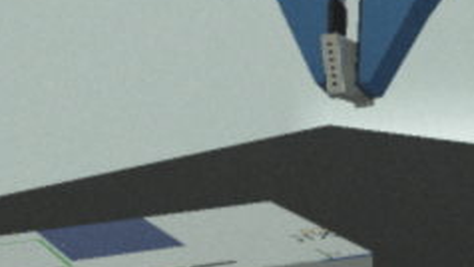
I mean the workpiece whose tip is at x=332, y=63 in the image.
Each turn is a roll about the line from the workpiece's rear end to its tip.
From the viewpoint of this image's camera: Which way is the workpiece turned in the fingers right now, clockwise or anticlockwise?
anticlockwise
